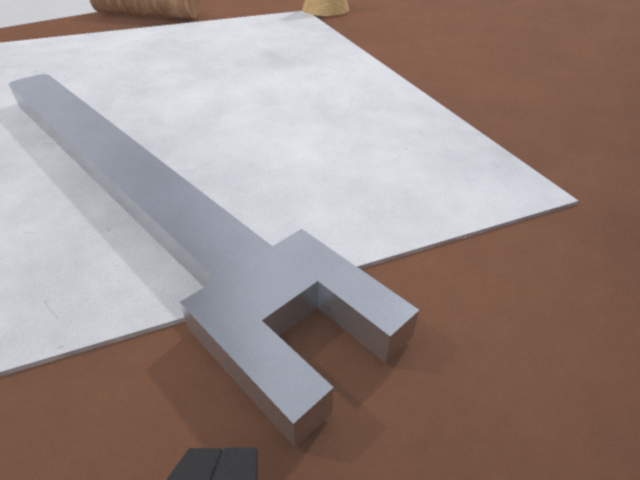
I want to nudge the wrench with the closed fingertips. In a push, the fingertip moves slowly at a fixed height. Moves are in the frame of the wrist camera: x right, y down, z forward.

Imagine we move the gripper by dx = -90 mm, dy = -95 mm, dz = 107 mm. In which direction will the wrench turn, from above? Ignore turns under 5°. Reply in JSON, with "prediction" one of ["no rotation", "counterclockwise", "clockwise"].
{"prediction": "no rotation"}
